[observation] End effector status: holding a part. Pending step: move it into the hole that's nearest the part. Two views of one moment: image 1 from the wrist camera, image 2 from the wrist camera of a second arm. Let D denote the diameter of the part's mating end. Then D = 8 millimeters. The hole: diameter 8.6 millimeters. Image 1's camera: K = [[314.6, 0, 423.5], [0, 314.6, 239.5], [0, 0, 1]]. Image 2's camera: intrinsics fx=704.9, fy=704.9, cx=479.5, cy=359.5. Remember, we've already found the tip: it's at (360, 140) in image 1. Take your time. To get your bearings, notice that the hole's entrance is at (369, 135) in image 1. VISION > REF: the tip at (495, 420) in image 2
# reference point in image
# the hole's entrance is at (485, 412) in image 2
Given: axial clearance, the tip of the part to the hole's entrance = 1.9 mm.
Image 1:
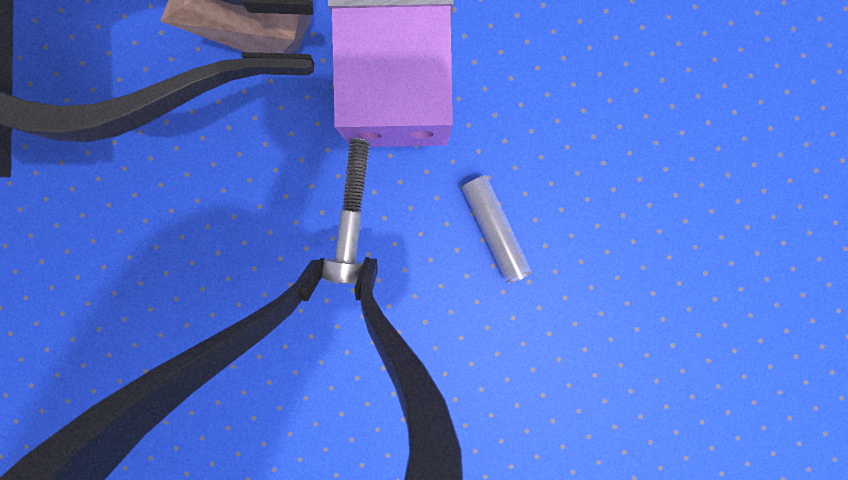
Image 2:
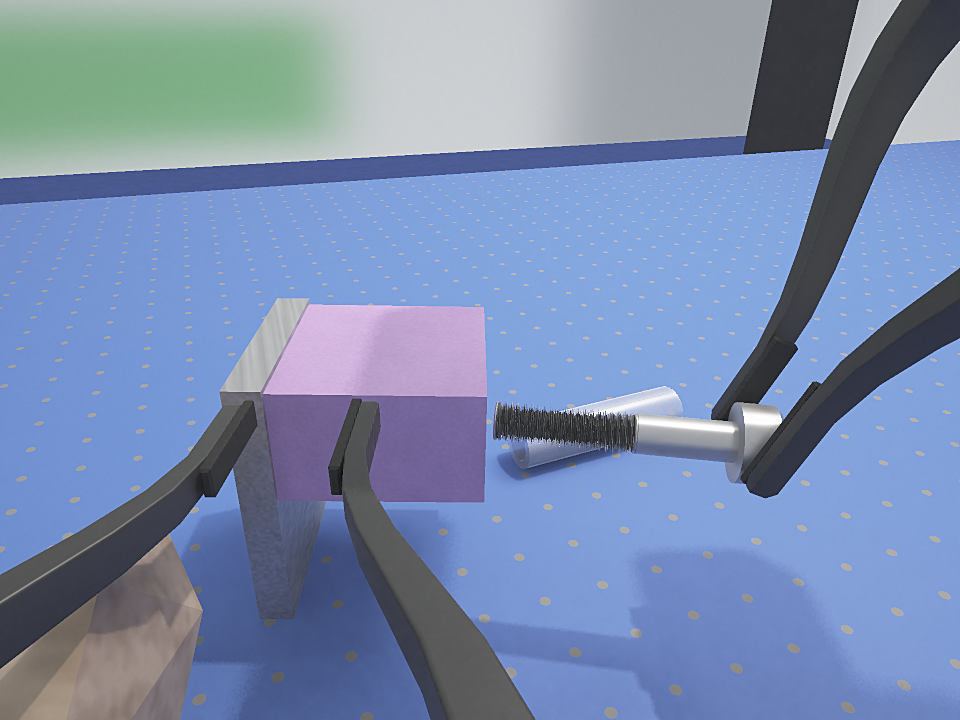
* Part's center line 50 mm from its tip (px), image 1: (343, 273)
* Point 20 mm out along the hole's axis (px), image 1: (370, 189)
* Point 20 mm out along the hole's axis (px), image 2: (584, 413)
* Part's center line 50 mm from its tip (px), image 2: (759, 444)
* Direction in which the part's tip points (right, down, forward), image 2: [-0.99, -0.08, 0.11]
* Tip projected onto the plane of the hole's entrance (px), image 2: (485, 420)
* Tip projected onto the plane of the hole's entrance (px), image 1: (360, 135)
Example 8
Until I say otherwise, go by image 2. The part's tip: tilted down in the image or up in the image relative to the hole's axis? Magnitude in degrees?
Up, 4°
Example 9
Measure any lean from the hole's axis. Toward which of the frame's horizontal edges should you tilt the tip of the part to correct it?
Toward the bottom edge
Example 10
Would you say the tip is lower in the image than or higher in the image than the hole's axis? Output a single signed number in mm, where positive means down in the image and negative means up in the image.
1.7
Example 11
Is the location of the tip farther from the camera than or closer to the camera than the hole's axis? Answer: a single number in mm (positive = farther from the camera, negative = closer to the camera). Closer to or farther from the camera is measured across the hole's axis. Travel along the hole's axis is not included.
-3.1
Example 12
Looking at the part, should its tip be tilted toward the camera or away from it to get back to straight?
toward
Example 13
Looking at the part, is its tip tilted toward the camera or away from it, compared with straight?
away
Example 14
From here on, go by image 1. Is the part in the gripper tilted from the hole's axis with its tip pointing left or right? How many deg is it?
Right, 8°
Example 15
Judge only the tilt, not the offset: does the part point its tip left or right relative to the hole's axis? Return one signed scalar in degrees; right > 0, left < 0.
8
